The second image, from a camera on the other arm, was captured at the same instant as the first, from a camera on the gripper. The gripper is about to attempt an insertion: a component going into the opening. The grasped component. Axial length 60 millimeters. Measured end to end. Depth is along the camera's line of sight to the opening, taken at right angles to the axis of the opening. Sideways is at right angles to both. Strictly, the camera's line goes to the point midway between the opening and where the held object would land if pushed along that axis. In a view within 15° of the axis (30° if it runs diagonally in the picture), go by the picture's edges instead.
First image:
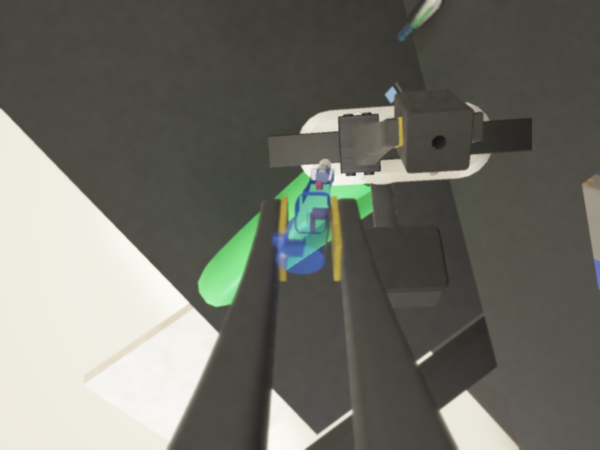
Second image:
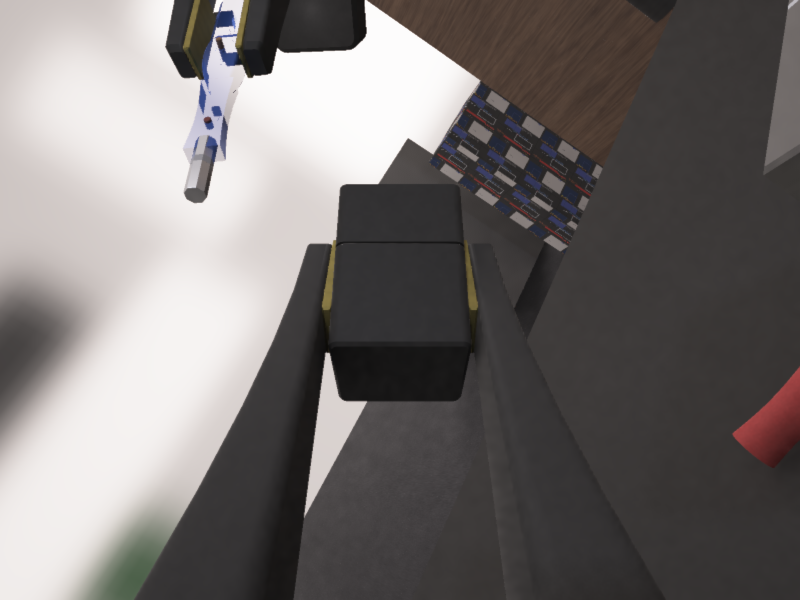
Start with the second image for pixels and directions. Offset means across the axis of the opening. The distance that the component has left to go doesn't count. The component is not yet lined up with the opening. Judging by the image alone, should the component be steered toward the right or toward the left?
Toward the right
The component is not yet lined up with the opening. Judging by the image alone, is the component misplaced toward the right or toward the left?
Toward the left
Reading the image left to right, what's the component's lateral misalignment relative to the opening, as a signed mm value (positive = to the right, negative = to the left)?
-31 mm
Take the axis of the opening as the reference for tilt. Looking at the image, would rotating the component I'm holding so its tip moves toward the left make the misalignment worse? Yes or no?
No
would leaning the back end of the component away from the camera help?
no
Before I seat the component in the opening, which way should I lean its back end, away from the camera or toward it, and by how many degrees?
Toward the camera, by 6 degrees.
